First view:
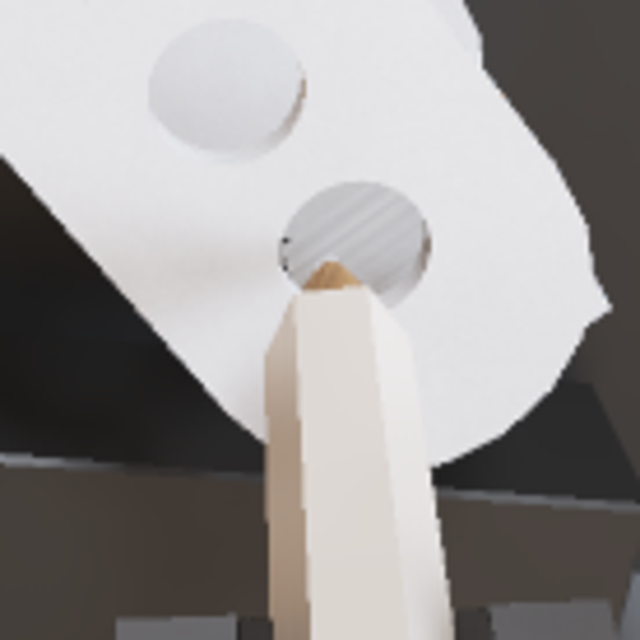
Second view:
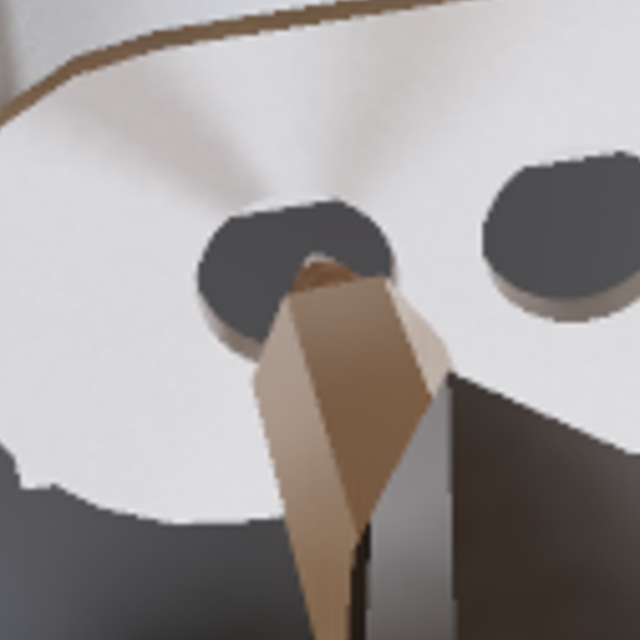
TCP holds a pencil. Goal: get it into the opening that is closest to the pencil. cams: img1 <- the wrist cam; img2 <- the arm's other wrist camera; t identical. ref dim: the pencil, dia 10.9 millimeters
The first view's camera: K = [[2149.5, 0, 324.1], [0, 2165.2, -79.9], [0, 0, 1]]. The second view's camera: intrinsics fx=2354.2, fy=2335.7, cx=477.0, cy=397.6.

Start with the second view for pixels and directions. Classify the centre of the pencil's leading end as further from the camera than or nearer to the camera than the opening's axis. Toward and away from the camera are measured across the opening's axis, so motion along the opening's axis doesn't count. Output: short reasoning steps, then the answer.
The second view: leading end at (314, 262), opening at (297, 283)
The first view: leading end at (329, 260), opening at (355, 251)
Let g be the gap along the axis, d the offset away from the second view's camera, and s the offset to the right in the second view
s ≈ 1.2 mm
In the second view it looks -1.1 mm out along the axis: 0.49 g + 0.87 d - 0.01 s = -1.1
In the first view it looks 0.0 mm out along the axis: 0.48 g - 0.27 d - 0.84 s = 0.0
Solving: g = 1.1 mm, d = -1.8 mm
Answer: nearer

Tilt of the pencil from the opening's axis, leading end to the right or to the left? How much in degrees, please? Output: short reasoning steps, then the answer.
Leading end at (314, 262)
20 mm back along its center line: (364, 410)
If it were straight, that would be at (344, 439)
The difference has a component of 24.0 px to the right
At about 18.83 px/mm, that's 24.0 / 18.83 = 1.3 mm
Its rear end leans asin(1.3 / 20) = 4° that way, so its leading end points to the left
Answer: 4° left

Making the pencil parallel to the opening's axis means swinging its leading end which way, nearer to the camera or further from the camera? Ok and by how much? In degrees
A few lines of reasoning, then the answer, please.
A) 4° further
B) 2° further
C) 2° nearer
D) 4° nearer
If it were straight, the pencil would be seen about 29° from end-on
It's seen about 25° from end-on
Its rear end leans 29 - 25 = 4° nearer to the camera, so its leading end points further from the camera
Answer: D
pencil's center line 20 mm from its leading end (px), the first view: (340, 389)
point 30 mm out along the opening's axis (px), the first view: (422, 455)
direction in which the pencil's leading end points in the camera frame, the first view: [-0.04, -0.31, 0.95]
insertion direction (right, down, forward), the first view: [-0.14, -0.32, 0.94]
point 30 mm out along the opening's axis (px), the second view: (341, 568)
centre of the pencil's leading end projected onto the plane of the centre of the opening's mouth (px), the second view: (313, 253)
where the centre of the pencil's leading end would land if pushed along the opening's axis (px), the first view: (327, 253)
